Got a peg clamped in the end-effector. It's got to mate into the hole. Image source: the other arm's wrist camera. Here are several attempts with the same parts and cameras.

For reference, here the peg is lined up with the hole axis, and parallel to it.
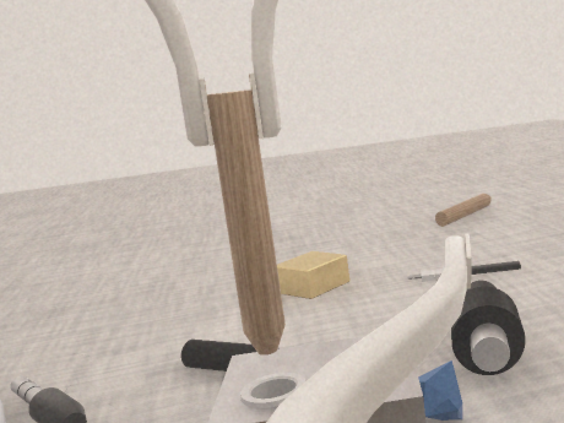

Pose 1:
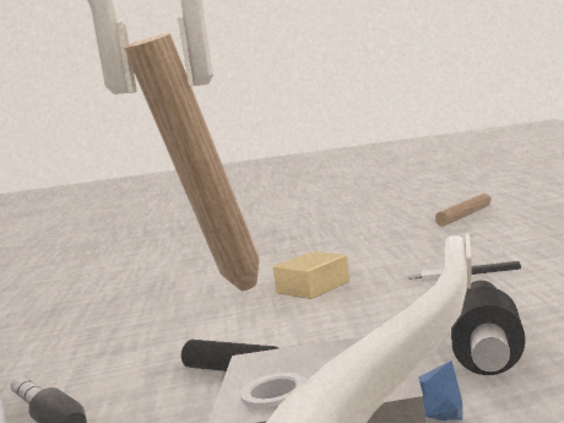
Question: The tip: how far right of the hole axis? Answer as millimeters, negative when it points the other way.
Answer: -2.3

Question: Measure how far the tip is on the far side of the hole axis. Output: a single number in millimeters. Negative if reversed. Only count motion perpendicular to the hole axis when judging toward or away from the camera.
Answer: 6.8

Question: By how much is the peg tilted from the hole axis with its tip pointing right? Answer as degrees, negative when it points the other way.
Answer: 12

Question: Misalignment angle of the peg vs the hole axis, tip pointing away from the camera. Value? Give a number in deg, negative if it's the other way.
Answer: 9

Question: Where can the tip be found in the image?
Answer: [248, 285]

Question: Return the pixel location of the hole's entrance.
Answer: [273, 387]

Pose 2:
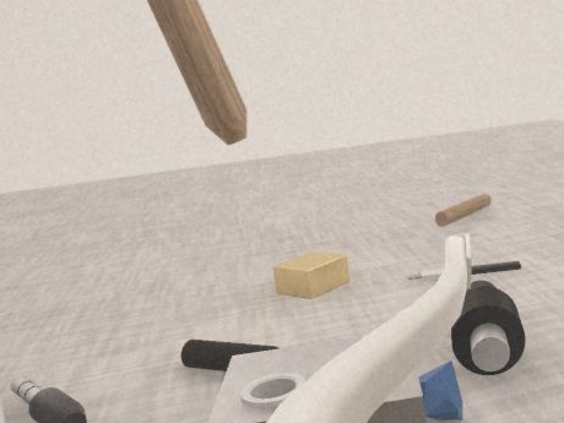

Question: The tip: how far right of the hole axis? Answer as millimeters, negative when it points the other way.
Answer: 0.1

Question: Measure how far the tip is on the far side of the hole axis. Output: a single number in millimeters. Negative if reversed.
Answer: -0.1

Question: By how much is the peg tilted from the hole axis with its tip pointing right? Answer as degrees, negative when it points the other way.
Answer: 16

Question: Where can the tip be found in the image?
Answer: [237, 141]

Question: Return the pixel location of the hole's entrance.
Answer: [273, 387]

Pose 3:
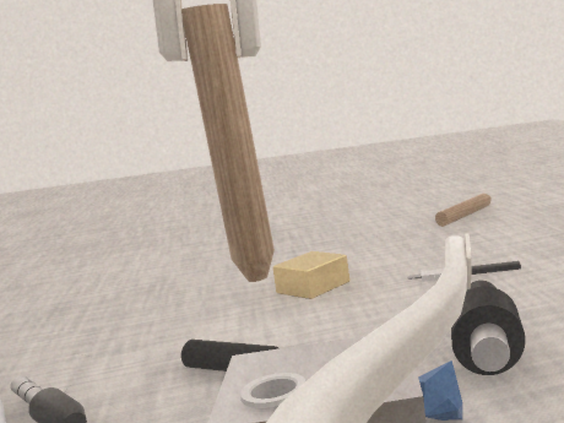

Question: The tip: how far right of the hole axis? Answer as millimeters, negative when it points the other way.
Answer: 0.1

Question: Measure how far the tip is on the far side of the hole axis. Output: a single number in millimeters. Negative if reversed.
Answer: -2.4

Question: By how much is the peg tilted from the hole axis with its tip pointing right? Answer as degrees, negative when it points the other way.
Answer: 2

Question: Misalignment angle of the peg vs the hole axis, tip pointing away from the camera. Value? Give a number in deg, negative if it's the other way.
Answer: 0

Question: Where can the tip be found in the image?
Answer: [257, 278]

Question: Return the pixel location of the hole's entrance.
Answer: [273, 387]

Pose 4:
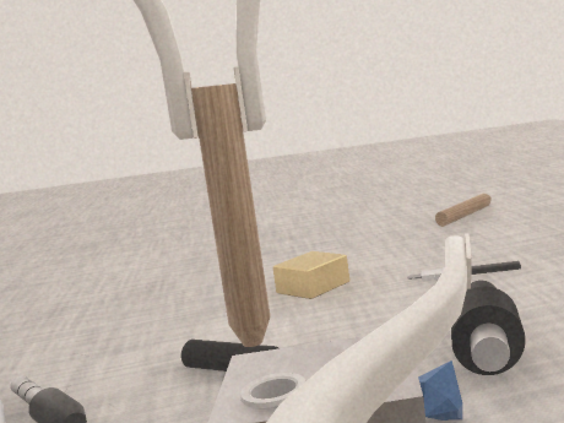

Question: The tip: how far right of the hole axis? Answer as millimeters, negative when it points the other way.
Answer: -3.2

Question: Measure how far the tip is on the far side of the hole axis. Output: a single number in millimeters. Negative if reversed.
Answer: 2.3

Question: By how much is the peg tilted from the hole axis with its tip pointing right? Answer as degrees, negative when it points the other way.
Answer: 0

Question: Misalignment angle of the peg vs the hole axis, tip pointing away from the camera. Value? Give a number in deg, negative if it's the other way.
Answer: 0

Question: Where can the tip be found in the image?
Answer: [253, 343]

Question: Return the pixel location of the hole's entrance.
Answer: [273, 387]

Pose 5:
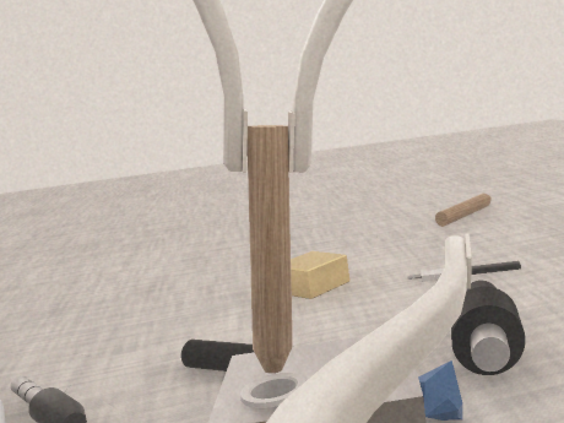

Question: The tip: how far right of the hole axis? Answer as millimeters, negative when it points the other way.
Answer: 0.6

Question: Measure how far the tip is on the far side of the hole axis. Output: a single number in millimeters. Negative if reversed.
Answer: 9.4

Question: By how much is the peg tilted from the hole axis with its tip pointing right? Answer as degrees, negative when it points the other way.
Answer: -7

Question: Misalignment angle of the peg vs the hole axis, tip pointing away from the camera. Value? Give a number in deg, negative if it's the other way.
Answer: -1

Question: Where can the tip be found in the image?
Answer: [273, 369]

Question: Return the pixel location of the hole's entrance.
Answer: [273, 387]

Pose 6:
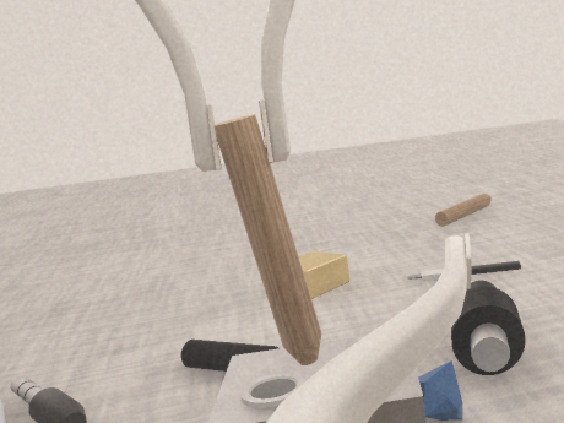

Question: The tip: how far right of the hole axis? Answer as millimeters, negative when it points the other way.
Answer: 9.5

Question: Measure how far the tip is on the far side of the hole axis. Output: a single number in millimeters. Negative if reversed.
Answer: 3.2

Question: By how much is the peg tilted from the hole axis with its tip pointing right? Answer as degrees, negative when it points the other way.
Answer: 9

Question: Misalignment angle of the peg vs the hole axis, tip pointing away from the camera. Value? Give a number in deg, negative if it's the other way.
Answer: 0

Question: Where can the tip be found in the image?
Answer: [309, 360]

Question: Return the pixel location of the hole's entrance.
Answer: [273, 387]

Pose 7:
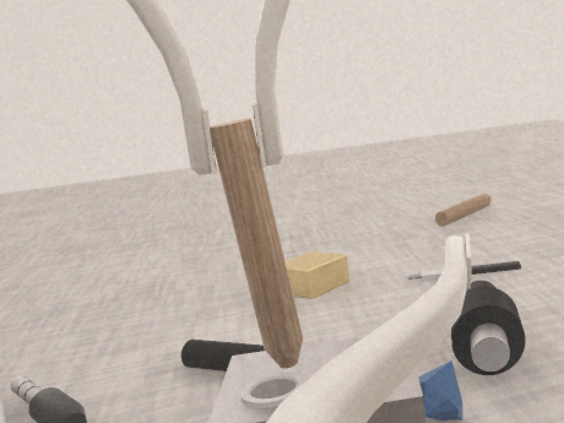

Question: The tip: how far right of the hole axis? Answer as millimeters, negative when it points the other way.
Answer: 4.6

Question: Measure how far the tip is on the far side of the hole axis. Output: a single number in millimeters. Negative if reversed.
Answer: 6.4

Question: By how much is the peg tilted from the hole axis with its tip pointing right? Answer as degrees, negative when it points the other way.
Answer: 5

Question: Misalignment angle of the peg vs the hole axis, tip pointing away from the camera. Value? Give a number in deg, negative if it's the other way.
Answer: 0

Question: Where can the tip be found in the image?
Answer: [288, 364]

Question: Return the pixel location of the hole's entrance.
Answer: [273, 387]
